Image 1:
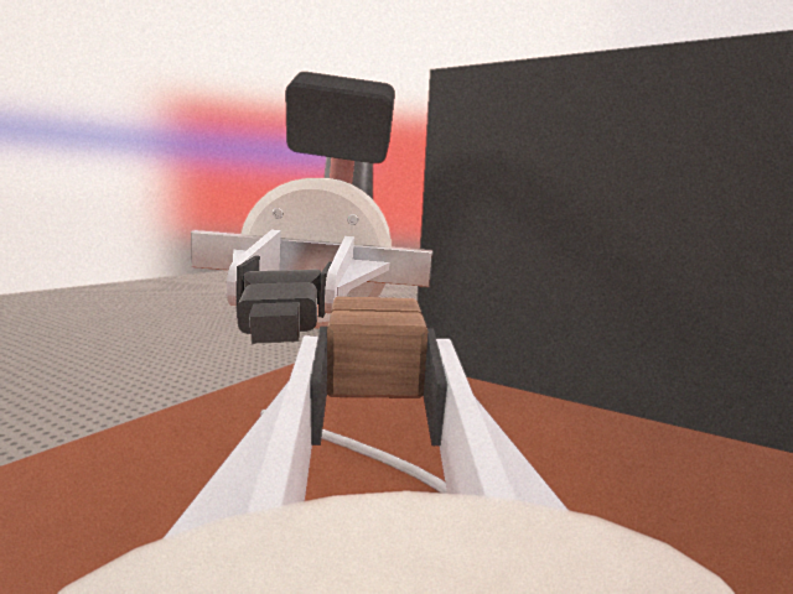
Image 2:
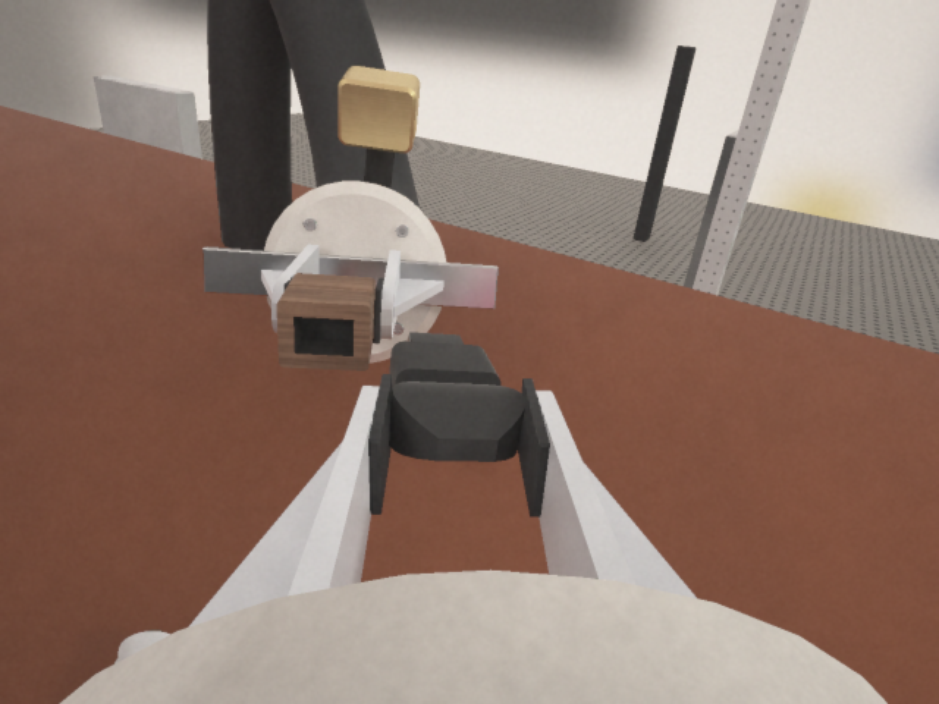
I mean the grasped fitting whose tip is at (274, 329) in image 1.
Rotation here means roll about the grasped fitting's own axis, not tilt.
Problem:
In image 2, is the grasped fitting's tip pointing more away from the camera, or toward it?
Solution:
away
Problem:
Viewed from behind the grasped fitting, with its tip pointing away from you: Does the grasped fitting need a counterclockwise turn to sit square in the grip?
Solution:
yes
